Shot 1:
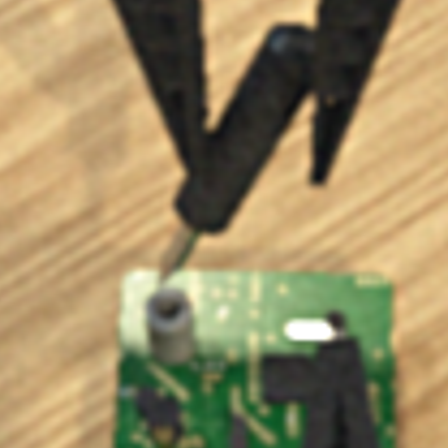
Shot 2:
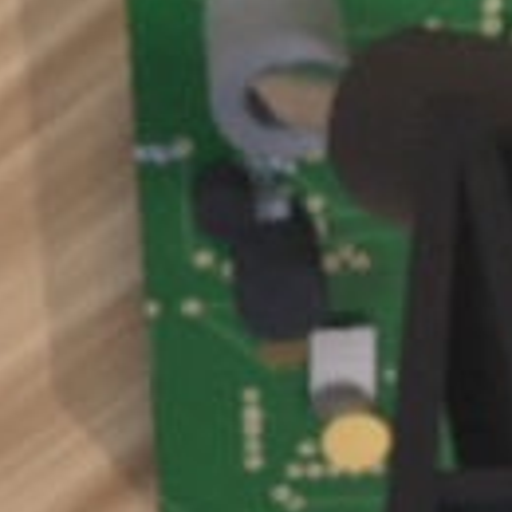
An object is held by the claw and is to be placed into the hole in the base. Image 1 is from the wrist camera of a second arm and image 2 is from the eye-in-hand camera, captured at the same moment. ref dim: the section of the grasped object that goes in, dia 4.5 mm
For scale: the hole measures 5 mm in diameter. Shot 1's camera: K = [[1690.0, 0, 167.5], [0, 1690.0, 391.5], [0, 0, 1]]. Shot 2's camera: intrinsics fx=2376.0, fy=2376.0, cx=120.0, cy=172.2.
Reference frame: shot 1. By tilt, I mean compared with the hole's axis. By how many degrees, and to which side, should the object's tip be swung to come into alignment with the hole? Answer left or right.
27 degrees, right
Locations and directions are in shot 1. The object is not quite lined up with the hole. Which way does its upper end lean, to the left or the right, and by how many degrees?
To the right, 27°
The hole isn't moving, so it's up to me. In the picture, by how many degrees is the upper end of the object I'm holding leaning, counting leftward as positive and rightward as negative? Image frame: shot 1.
-27°
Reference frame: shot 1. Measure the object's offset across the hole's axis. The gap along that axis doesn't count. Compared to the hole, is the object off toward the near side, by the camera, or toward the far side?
Toward the far side, 3.3 mm.
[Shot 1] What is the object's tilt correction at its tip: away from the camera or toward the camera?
The tip needs 14° away from the camera.
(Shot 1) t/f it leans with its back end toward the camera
false
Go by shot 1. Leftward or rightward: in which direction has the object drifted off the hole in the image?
Leftward
